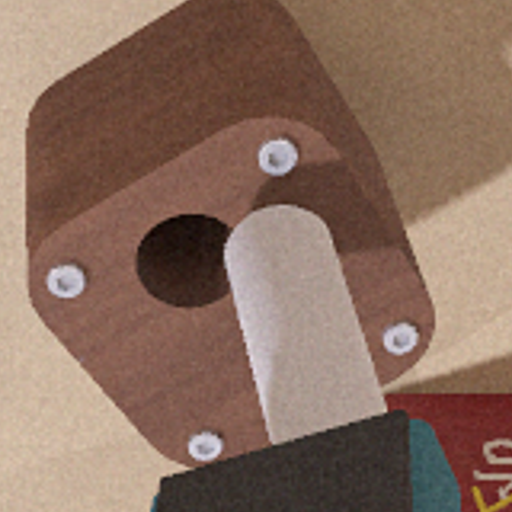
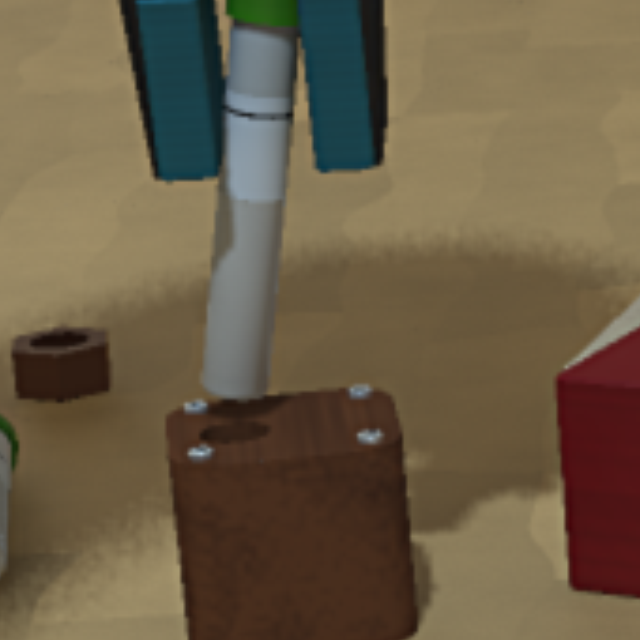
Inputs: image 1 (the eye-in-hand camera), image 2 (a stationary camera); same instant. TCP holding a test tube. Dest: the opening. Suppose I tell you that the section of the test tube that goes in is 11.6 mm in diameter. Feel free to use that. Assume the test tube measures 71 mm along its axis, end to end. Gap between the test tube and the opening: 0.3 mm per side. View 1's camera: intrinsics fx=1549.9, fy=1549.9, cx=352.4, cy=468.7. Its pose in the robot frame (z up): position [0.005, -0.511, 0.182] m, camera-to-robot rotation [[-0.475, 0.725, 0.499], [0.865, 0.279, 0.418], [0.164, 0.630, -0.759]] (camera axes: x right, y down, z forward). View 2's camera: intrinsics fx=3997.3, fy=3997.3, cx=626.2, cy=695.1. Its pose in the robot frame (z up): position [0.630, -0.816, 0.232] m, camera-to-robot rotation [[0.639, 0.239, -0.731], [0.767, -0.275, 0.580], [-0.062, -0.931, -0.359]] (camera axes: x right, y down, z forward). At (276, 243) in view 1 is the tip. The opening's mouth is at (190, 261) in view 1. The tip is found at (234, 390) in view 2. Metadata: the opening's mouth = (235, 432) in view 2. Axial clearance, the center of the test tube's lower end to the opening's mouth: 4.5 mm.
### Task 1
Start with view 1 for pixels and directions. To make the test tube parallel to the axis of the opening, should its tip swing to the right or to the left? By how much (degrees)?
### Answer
2 degrees right
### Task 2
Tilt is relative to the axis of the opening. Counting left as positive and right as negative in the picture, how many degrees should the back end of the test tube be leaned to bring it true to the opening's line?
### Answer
2°
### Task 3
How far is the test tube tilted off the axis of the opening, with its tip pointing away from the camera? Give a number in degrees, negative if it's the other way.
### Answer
-10
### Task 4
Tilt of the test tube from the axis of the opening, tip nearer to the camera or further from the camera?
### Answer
Nearer
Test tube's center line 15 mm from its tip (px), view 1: (304, 340)
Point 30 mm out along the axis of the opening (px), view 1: (217, 428)
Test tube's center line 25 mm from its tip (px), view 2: (246, 249)
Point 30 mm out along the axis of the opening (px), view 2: (217, 260)
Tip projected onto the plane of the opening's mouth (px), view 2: (237, 415)
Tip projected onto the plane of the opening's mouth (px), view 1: (270, 222)
